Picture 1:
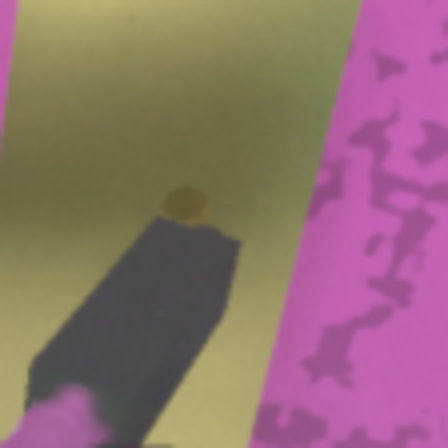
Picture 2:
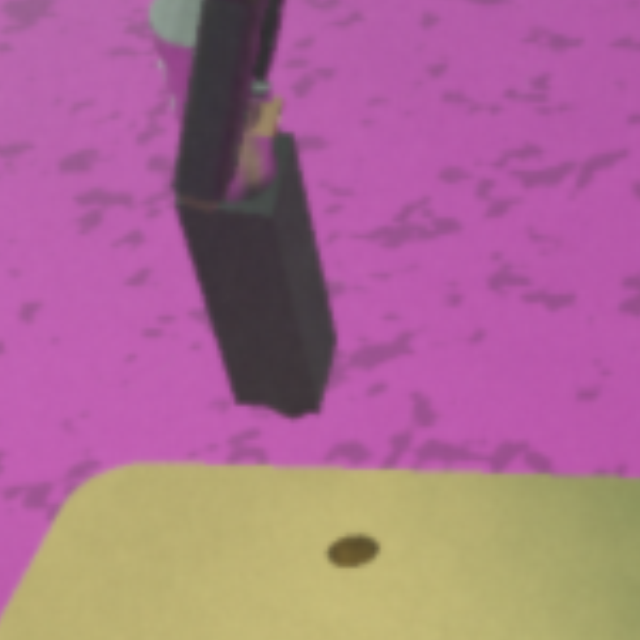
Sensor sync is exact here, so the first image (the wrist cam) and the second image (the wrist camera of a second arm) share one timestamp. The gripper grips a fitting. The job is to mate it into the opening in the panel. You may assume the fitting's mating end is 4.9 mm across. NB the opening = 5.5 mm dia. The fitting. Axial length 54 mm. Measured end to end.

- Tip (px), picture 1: [206, 244]
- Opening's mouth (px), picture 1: [185, 209]
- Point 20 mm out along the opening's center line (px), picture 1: [200, 271]
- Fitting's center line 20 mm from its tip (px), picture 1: [141, 333]
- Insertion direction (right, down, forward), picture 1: [0.05, -0.44, 0.89]
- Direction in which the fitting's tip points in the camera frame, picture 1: [0.41, -0.48, 0.77]
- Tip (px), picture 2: [294, 401]
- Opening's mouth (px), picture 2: [353, 551]
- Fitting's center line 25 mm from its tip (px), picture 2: [254, 245]
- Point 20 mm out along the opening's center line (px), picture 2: [317, 395]
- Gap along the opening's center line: 19.1 mm
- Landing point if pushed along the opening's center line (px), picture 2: [329, 548]
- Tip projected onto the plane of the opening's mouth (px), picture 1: [192, 188]
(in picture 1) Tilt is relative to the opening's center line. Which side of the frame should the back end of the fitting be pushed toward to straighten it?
Right
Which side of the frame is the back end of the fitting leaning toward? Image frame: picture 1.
Left
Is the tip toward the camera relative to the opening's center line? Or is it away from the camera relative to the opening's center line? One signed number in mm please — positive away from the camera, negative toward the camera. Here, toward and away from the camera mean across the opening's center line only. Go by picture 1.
-2.3
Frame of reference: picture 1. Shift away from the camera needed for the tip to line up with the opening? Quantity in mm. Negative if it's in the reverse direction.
2.3
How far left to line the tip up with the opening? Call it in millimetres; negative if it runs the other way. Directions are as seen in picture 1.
1.3
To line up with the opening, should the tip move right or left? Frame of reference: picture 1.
Left
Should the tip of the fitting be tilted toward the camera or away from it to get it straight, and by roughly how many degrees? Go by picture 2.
Toward the camera, 22.2°
